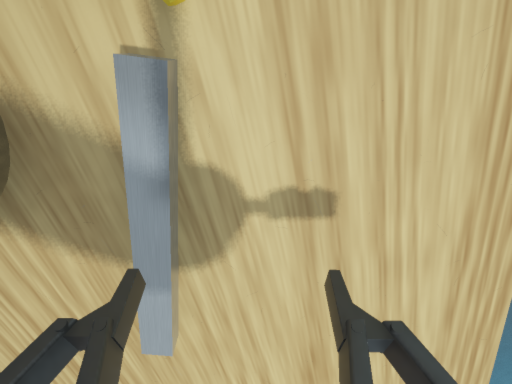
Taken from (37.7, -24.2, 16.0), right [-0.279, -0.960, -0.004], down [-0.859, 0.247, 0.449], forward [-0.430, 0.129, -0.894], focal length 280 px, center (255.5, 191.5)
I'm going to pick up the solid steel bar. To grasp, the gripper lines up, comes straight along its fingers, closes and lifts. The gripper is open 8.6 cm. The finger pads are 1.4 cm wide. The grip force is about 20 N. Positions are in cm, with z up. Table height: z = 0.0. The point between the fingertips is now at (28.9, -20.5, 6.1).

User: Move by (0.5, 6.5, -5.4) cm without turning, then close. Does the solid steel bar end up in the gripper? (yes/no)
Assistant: yes

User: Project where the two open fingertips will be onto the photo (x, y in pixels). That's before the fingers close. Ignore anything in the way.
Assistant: (79, 232) and (209, 233)

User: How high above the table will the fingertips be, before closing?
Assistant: 0.7 cm
